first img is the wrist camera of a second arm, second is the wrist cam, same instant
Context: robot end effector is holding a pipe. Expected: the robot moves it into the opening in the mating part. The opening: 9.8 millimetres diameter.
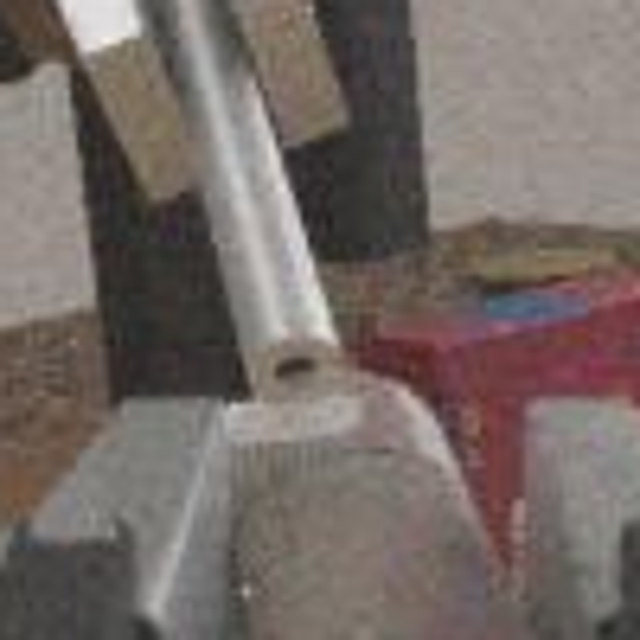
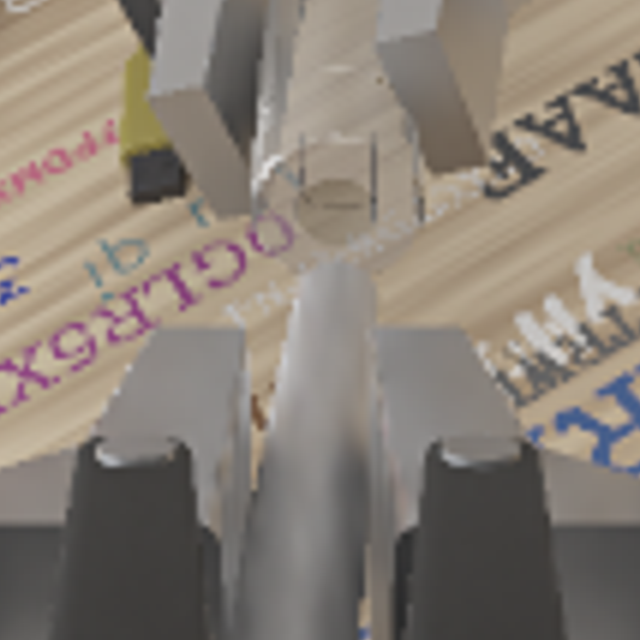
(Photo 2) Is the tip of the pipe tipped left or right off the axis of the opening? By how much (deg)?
right, 2 degrees
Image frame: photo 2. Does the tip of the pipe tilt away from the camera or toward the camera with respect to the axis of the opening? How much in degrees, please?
away, 19 degrees
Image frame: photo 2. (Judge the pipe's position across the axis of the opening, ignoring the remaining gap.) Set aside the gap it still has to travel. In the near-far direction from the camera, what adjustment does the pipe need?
Move it farther from the camera.
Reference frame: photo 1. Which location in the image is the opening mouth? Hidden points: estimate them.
[329, 478]
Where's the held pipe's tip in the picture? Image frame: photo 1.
[296, 372]
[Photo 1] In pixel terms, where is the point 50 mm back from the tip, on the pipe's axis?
[215, 86]
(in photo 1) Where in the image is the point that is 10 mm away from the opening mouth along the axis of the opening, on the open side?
[314, 430]
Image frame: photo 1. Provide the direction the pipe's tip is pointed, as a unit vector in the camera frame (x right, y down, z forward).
[0.22, 0.70, -0.68]
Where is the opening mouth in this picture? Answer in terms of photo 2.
[337, 213]
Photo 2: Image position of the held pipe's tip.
[337, 301]
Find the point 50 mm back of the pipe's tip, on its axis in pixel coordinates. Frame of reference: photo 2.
[313, 480]
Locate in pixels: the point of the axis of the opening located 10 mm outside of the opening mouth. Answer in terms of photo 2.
[337, 260]
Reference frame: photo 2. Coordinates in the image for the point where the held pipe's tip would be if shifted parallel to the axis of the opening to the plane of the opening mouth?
[337, 202]
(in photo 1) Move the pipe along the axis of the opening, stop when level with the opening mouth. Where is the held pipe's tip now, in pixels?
[323, 463]
